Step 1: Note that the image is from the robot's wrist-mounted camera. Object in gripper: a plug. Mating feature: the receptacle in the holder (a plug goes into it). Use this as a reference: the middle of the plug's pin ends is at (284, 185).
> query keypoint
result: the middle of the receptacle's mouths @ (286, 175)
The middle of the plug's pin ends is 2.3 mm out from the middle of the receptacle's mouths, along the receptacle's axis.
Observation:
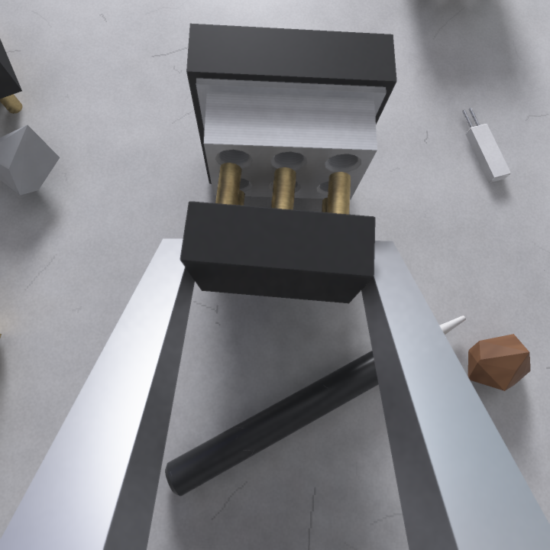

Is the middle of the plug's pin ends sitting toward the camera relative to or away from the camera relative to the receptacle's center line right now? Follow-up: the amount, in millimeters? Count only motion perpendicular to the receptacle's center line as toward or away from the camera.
away, 1 mm
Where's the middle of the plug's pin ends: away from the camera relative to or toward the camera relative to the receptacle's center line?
away
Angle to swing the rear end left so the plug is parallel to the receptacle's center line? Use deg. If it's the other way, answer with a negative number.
-4
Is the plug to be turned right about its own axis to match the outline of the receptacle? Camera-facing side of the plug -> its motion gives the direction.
yes
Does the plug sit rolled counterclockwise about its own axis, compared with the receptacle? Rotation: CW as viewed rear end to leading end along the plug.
yes
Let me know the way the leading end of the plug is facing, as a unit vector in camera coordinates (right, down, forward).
[0.09, -0.96, 0.26]
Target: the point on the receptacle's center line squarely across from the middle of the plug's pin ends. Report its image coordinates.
(286, 184)
